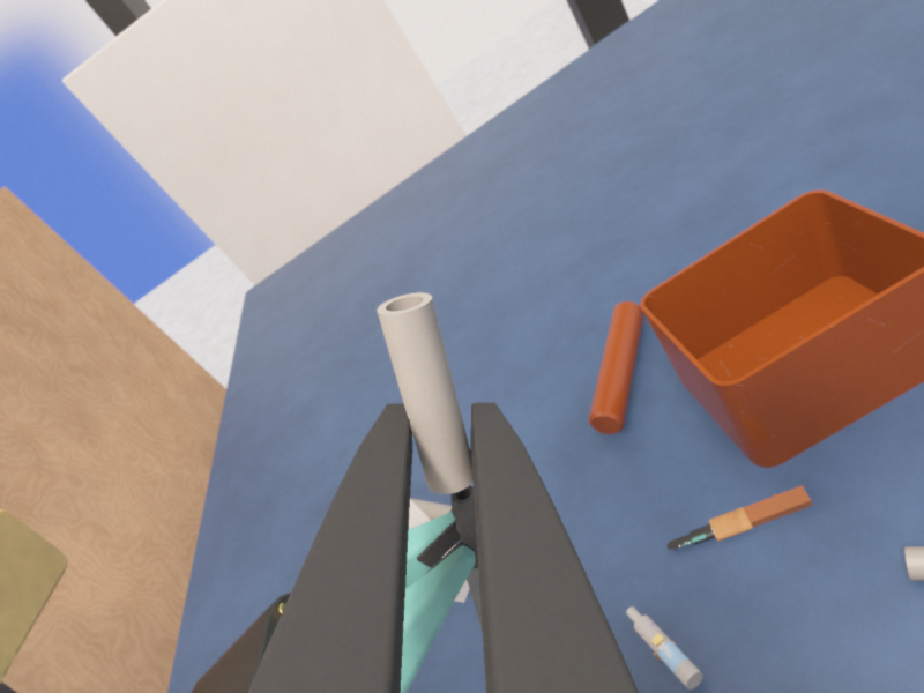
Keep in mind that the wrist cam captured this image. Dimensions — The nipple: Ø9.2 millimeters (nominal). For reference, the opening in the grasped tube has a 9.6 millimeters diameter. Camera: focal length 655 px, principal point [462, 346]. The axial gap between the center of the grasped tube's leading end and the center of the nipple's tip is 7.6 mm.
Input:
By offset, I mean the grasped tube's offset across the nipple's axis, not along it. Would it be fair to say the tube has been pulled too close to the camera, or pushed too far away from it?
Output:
pulled

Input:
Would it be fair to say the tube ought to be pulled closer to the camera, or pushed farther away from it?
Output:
pushed

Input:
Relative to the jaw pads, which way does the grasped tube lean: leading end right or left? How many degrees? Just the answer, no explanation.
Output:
right, 13°

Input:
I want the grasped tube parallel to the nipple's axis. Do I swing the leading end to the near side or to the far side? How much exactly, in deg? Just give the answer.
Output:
far side, 9°
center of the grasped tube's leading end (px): [451, 479]
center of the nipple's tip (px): [463, 493]
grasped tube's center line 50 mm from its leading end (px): [406, 312]
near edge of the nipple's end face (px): [465, 502]
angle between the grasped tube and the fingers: 99°
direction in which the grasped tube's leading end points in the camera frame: [0.22, 0.90, 0.38]
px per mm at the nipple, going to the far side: 2.5
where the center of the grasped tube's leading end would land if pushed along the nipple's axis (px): [457, 498]
